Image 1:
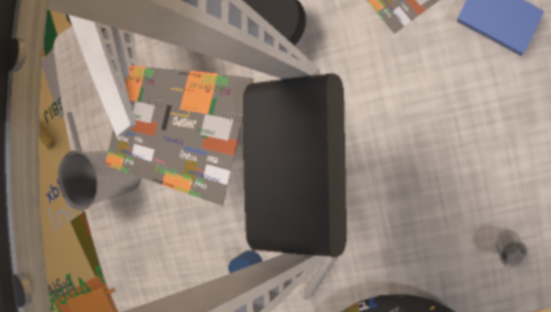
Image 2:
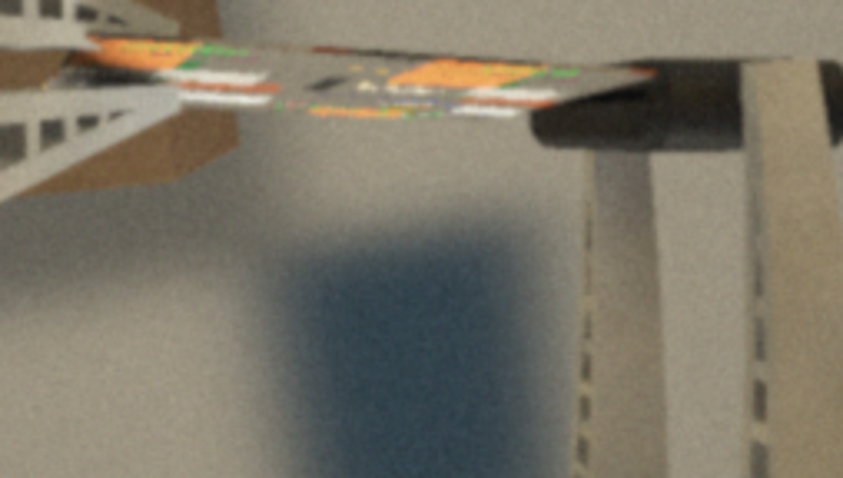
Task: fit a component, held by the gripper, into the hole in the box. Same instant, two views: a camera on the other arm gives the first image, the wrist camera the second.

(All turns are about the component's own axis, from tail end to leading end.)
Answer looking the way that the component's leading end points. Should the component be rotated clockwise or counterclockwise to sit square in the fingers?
clockwise
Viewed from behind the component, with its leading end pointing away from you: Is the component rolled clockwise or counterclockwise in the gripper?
counterclockwise
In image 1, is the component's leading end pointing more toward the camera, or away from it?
toward
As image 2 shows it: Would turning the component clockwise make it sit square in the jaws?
yes
